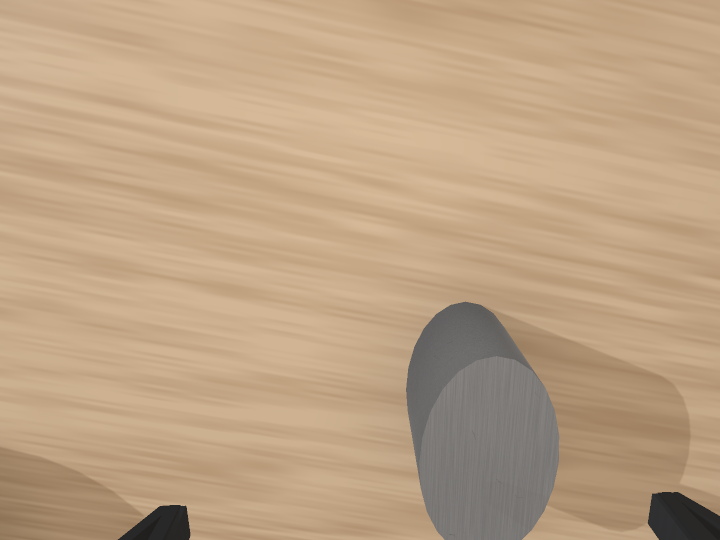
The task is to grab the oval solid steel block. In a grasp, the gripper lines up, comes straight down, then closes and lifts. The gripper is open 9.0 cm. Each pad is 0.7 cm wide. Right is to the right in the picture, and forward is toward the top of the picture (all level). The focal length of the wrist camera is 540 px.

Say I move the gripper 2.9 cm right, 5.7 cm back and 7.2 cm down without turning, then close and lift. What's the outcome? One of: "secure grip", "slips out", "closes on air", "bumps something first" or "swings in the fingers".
slips out
